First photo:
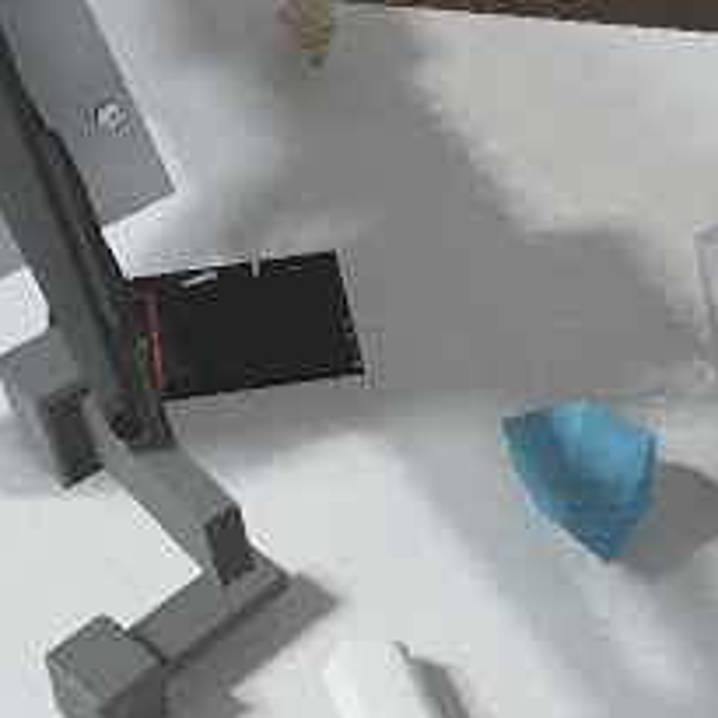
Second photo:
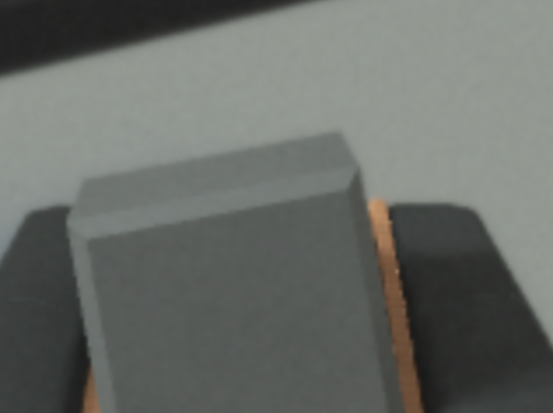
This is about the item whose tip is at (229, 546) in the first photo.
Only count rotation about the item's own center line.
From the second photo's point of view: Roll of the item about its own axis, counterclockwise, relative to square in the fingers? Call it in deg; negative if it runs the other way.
10
